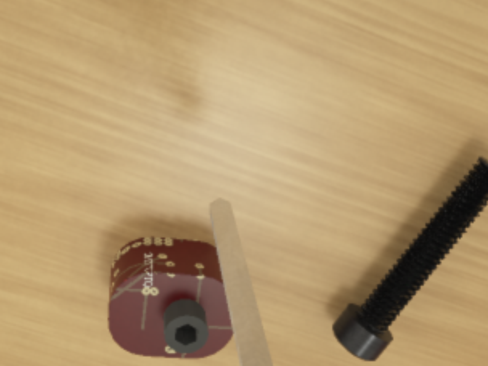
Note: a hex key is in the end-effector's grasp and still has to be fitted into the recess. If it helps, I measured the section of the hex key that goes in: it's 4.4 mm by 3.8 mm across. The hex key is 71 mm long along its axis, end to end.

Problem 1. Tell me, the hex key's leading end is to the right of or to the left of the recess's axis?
Right
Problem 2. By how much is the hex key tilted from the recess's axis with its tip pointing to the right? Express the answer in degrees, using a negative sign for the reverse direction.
0
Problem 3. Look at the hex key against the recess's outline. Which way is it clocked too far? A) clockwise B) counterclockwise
B
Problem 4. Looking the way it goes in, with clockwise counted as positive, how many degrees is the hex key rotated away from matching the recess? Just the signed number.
-9
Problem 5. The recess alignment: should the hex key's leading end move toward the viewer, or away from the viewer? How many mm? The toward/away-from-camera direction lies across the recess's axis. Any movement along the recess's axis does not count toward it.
Away, 29.0 mm
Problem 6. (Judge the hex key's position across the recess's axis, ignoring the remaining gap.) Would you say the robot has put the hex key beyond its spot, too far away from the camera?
No
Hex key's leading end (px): (219, 207)
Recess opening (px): (186, 334)
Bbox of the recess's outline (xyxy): [174, 324, 198, 345]
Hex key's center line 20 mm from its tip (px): (232, 260)
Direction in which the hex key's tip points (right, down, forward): [-0.06, -0.37, 0.93]
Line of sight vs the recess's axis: 34 degrees
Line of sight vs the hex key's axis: 26 degrees
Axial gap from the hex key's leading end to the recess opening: 5.0 mm
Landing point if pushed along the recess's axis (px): (217, 196)
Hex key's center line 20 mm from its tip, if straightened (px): (232, 260)
